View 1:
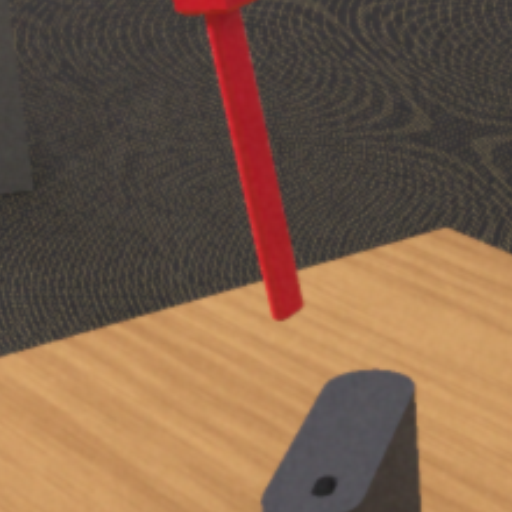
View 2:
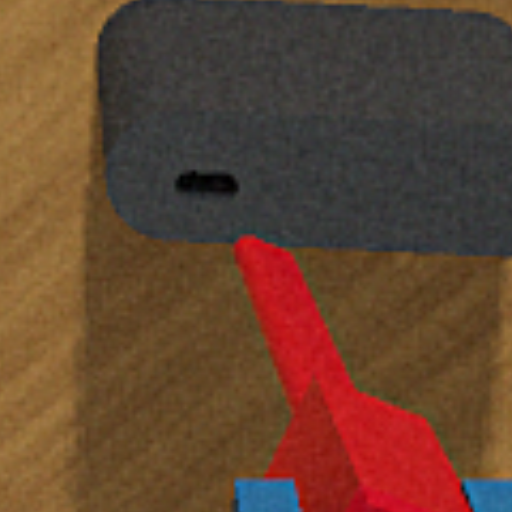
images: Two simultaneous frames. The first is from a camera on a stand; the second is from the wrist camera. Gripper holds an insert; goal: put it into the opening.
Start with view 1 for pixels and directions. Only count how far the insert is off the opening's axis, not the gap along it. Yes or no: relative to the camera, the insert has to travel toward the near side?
Yes
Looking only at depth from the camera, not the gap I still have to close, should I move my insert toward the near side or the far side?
Toward the near side.
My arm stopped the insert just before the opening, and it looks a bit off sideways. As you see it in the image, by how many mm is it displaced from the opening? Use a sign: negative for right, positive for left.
+4.4 mm
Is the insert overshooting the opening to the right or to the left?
left
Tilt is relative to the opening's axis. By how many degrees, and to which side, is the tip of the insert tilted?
7° to the right
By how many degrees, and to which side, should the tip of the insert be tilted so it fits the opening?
7° to the left
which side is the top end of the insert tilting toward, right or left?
left
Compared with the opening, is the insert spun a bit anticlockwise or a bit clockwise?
clockwise
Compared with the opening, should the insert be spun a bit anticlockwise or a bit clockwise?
anticlockwise
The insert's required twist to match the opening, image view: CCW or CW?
CCW
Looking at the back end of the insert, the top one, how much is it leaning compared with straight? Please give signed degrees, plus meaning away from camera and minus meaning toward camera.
+2°
